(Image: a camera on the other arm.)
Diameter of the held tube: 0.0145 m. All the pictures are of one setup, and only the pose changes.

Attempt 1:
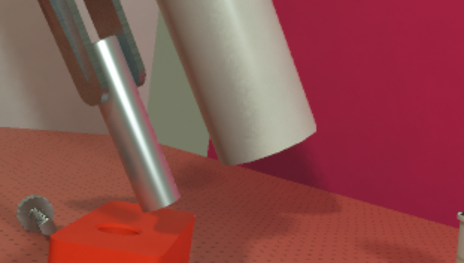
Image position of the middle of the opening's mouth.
(118,229)

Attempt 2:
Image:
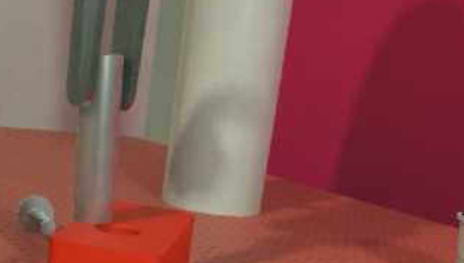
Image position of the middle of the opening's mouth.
(118,229)
